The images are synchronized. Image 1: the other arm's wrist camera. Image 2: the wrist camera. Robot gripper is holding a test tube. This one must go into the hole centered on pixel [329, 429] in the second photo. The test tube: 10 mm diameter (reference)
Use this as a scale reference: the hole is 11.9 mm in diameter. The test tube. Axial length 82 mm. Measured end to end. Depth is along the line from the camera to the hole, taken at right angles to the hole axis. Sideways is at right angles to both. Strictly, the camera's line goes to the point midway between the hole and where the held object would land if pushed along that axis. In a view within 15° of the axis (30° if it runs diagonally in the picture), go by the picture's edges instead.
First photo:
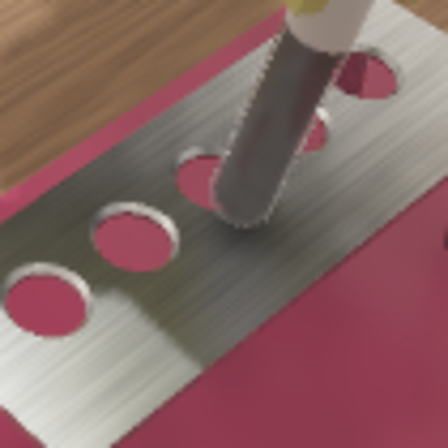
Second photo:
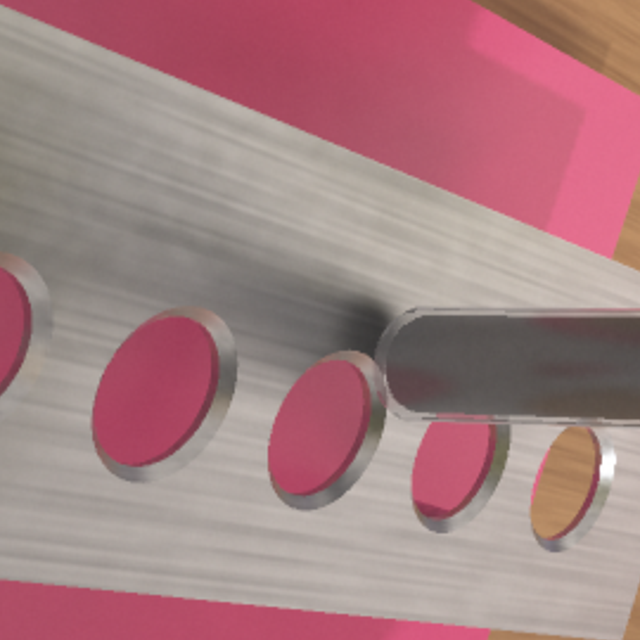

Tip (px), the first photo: [238, 202]
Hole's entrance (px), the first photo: [215, 177]
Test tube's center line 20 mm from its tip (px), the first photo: [276, 120]
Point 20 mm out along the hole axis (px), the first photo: [230, 83]
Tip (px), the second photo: [408, 363]
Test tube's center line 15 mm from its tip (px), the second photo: [542, 366]
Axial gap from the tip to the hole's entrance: 2.7 mm
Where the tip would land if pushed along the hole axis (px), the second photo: [385, 357]
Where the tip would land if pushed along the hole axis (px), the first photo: [235, 215]

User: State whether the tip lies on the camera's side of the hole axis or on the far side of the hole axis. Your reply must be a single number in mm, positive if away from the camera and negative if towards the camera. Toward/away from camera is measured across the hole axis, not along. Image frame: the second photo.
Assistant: +3.6

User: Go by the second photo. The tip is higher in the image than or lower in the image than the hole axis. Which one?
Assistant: Higher

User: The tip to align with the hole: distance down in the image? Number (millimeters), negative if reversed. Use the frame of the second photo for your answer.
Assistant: +7.2

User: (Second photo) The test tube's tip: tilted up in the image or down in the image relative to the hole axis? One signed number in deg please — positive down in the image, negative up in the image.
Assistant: +10

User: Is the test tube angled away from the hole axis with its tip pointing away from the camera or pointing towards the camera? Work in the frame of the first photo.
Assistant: Away
